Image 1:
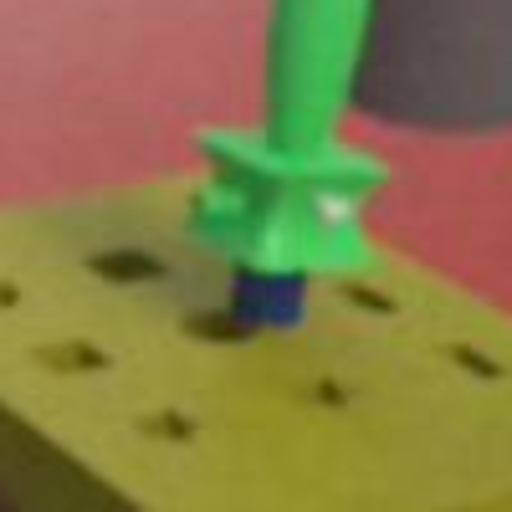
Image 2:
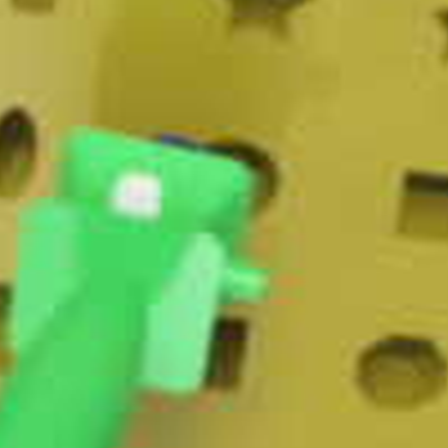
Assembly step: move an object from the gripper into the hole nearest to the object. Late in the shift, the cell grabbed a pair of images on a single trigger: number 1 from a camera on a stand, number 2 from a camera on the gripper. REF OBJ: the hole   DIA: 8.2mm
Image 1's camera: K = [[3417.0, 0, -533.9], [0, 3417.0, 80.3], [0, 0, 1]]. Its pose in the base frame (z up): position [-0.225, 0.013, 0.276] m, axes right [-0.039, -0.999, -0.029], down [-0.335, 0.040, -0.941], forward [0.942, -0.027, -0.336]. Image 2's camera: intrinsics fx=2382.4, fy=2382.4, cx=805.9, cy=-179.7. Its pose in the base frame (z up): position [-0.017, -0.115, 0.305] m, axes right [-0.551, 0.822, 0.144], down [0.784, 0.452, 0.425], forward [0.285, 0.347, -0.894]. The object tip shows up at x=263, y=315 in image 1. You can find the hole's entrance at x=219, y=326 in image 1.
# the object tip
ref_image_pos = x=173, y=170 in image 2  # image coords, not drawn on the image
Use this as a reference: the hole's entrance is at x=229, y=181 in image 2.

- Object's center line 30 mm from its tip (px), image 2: x=65, y=405
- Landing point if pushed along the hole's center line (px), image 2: x=173, y=166
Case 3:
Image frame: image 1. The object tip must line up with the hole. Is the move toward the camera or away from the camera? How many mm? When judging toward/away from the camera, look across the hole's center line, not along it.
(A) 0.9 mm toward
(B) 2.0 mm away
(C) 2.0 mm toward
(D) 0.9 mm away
C
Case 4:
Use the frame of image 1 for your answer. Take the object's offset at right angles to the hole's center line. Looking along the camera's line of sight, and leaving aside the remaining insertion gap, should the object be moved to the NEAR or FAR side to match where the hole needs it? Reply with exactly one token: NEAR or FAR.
NEAR
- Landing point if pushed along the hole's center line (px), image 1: x=263, y=321
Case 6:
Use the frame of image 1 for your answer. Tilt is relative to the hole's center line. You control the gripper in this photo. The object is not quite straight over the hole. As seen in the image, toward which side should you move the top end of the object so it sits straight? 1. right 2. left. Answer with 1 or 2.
2
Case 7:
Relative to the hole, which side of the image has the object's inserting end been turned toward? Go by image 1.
Left
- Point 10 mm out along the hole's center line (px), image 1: x=224, y=235
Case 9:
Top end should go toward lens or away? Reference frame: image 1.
toward
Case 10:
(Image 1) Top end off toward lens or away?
away
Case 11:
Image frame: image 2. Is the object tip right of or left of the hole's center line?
Left
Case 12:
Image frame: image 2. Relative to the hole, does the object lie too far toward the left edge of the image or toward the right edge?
It lies too far toward the left edge.
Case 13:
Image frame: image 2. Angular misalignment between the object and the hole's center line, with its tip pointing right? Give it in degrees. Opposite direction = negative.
+9
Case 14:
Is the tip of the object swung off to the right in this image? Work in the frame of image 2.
Yes.
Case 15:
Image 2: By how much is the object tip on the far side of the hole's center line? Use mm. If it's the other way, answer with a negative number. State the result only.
-0.9
